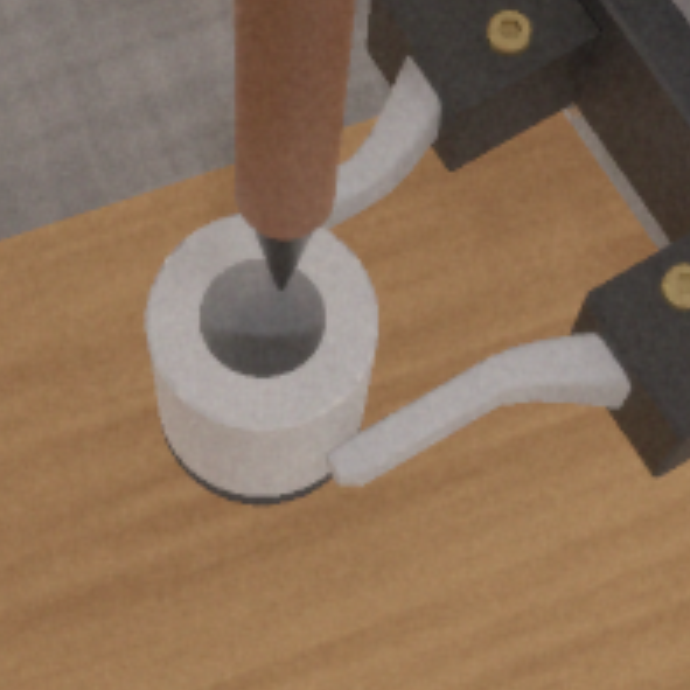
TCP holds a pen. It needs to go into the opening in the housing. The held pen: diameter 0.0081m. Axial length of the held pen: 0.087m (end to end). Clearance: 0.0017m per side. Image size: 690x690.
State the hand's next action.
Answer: Tilt the pen's back end 2° nearer to the camera, pivoting on its leading end. Move the pen 2 mm to the left and 3 mm nearer to the camera. Then slide it straight in.
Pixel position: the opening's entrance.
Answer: (262, 317)
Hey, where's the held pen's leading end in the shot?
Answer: (280, 286)
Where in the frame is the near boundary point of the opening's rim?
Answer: (260, 378)
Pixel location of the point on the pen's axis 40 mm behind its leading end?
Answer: (292, 44)
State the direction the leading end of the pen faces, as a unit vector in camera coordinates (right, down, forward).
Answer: [-0.03, 0.28, 0.96]
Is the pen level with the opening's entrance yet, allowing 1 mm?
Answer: Yes
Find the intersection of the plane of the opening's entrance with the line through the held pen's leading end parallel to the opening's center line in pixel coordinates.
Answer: (280, 287)
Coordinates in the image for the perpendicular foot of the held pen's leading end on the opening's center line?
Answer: (262, 317)
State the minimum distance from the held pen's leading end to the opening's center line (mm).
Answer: 3 mm
